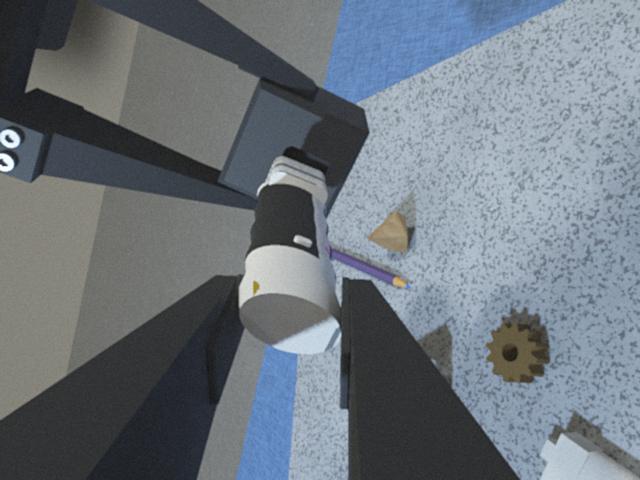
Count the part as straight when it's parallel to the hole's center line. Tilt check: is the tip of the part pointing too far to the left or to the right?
left

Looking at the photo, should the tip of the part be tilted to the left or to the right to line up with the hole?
To the right.

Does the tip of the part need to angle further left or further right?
Further right

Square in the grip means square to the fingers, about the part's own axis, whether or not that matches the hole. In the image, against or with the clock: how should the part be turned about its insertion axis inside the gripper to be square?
against the clock

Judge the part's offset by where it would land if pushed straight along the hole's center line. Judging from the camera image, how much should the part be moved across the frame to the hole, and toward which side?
1.8 mm toward the right

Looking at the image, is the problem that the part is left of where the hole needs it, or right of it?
It's left of it.
